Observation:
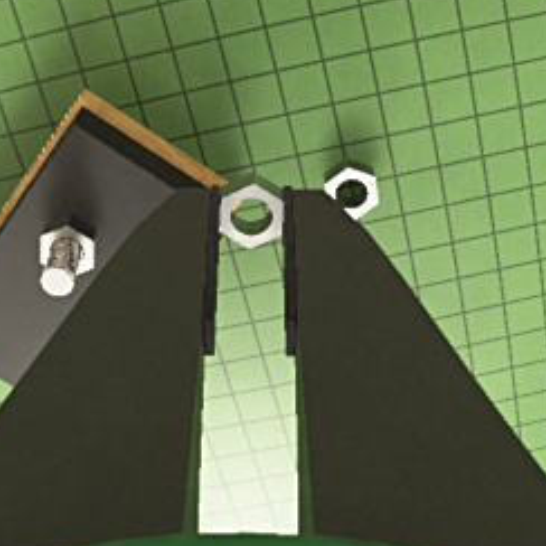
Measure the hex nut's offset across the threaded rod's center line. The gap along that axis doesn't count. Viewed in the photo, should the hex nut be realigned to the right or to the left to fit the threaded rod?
Left
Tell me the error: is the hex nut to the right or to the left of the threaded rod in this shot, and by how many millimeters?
To the right, 29 millimeters
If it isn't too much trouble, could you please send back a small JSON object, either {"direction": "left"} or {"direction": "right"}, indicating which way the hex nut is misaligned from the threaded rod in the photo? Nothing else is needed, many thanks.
{"direction": "right"}
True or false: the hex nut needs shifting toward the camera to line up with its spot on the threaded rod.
False
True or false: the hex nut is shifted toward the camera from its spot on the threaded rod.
True
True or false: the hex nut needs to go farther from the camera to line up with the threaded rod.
True
